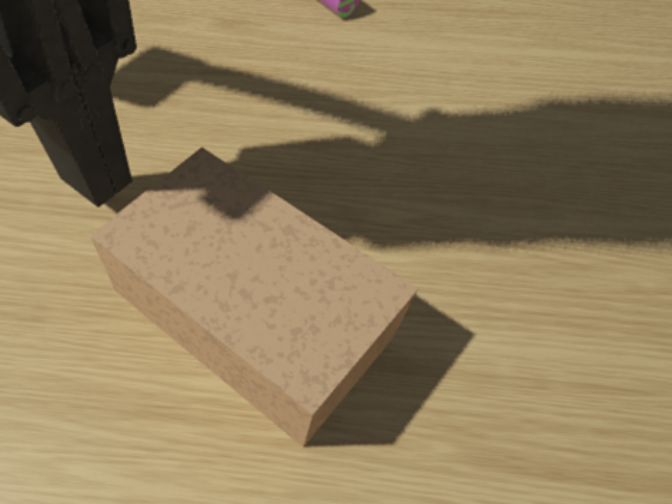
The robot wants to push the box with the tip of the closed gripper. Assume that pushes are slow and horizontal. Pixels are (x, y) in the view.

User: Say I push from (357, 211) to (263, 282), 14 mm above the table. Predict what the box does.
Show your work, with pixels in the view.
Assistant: In the view, it goes mostly left.
The center of mass is at (250, 290).
The push's line passes through the center of mass.
Pushing left, through the center of mass, slides it with almost no turn.
Answer: It slides along with almost no turn.
